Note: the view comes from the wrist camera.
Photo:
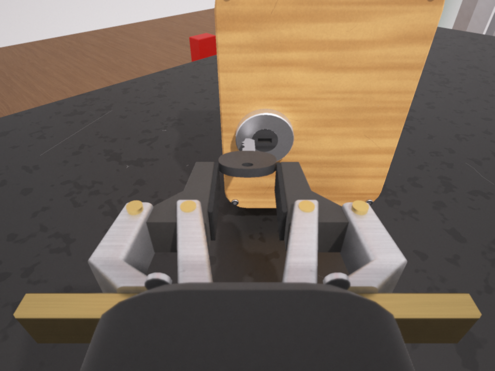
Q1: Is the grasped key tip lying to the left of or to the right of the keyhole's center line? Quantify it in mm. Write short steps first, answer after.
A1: Tip at [247, 140], keyhole at [264, 140]
Gap along the axis ≈ 1.7 mm
Pushed straight in, it lands at [247, 138]
Its miss has a component of 17.3 px left
Scale that way ≈ 2.18 px/mm
Offset = 17.3 / 2.18 = 7.9 mm
=> left, 7.9 mm
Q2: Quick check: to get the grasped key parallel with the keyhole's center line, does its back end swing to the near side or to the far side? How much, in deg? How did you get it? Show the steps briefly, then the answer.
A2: If it were straight, the grasped key would be seen about 31° from end-on
It's seen about 15° from end-on
Its back end leans 31 - 15 = 16° to the near side, so its tip points to the far side
=> far side, 16°
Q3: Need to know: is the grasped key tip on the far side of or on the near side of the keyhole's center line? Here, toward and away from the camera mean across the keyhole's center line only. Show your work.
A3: Tip at [247, 140], keyhole at [264, 140]
Gap along the axis ≈ 1.7 mm
Pushed straight in, it lands at [247, 138]
Its miss has a component of 2.6 px to the near side
Scale that way ≈ 1.89 px/mm
Offset = 2.6 / 1.89 = 1.4 mm
=> near side
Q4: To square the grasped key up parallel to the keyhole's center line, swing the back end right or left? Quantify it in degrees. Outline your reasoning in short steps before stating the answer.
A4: Tip at [247, 140]
30 mm back along its center line: [247, 161]
If it were straight, that would be at [247, 181]
The difference has a component of 1.1 px right
At about 2.67 px/mm, that's 1.1 / 2.67 = 0.4 mm
Its back end leans asin(0.4 / 30) = 1° that way, so its tip points left
=> left, 1°
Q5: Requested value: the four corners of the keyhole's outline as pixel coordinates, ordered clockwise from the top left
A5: [257, 138], [272, 138], [271, 143], [257, 143]
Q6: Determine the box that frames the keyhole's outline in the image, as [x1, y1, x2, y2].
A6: [257, 138, 272, 143]
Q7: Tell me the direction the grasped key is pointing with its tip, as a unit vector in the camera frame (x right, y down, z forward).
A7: [0.00, -0.39, 0.92]
